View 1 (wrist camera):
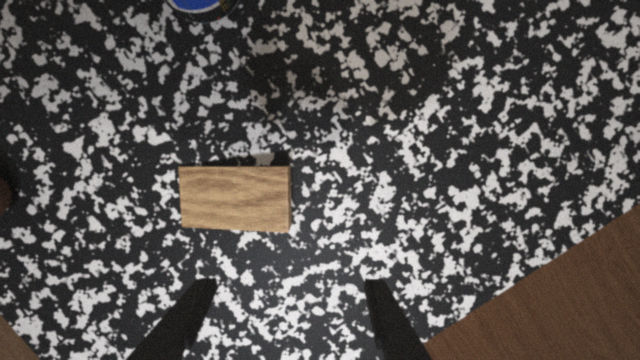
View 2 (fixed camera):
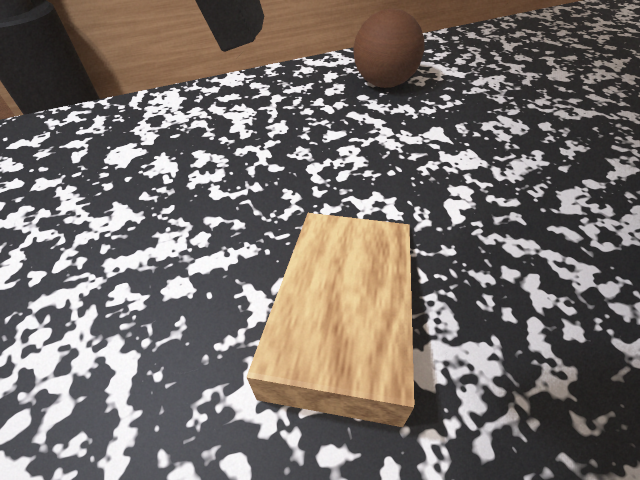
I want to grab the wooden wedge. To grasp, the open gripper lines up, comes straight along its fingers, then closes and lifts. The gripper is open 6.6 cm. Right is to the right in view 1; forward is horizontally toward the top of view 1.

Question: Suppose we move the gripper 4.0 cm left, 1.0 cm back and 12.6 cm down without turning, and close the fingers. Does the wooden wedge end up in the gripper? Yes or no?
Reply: No
